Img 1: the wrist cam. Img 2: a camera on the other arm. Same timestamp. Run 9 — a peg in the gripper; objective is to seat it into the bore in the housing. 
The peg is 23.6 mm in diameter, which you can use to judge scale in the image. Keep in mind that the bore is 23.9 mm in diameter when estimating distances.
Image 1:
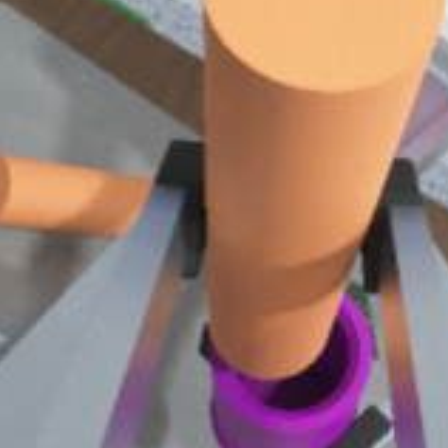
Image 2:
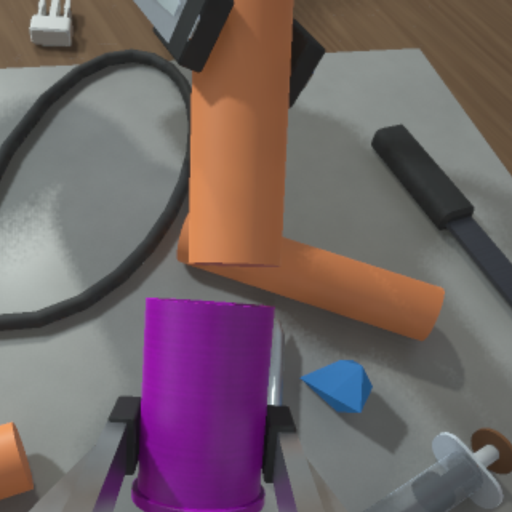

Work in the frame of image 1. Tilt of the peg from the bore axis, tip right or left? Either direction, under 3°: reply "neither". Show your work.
Tip at [269, 318]
50 mm back along its center line: [285, 222]
If it were straight, that would be at [275, 214]
The difference has a component of 10.8 px right
At about 6.66 px/mm, that's 10.8 / 6.66 = 1.6 mm
Its tail end leans asin(1.6 / 50) = 2° that way, so its tip points left
Answer: neither
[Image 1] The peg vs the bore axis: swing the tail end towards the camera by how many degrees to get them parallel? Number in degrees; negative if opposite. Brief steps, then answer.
Tip at [269, 318]
50 mm back along its center line: [285, 222]
If it were straight, that would be at [275, 214]
The difference has a component of 6.2 px towards the camera
At about 6.1 px/mm, that's 6.2 / 6.1 = 1.0 mm
Its tail end leans asin(1.0 / 50) = 1° that way, so its tip points away from the camera
Answer: -1
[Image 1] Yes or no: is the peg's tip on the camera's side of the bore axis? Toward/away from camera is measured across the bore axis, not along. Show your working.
Image 1: tip at [269, 318], bore at [291, 348]
Image 2: tip at [234, 265], bore at [210, 302]
Let g be the gap along the axis, d the offset away from image 1's camera, and s the offset to the right in image 1
s ≈ -5.0 mm
In image 1 it looks 5.1 mm out along the axis: 0.28 g + 0.96 d + 0.04 s = 5.1
In image 2 it looks 9.8 mm out along the axis: 1.0 g - 0.02 d - 0.01 s = 9.8
Solving: g = 9.8 mm, d = 2.7 mm
Answer: no
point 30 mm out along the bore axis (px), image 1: [297, 299]
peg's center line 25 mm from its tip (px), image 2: [238, 161]
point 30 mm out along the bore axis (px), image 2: [218, 179]
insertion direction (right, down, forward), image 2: [-0.07, 0.98, 0.17]
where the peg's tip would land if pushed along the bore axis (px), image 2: [232, 303]
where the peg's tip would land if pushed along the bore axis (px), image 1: [268, 333]
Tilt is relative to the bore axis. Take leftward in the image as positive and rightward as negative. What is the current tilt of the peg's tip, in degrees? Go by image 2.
-2°
